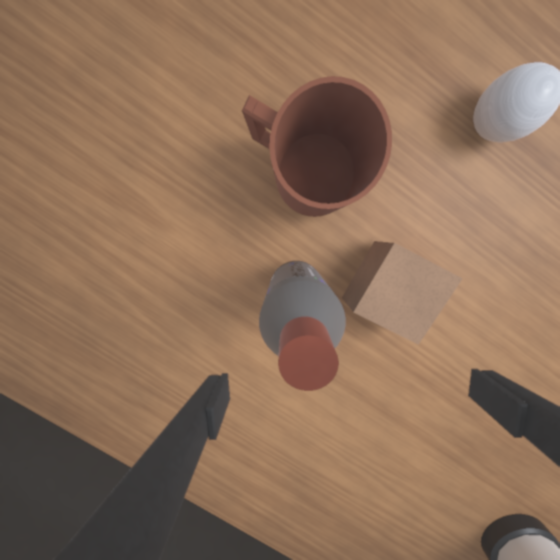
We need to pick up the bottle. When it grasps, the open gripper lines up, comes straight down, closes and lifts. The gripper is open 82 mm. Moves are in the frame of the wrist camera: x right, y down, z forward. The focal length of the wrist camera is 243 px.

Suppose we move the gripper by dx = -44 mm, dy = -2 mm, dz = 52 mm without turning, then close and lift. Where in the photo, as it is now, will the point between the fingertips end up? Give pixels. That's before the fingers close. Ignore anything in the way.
(243, 339)

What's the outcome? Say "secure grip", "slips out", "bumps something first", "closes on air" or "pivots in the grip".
bumps something first

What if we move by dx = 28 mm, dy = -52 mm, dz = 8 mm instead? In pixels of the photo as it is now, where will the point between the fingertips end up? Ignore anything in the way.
(415, 237)

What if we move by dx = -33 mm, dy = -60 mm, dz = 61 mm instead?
(263, 239)
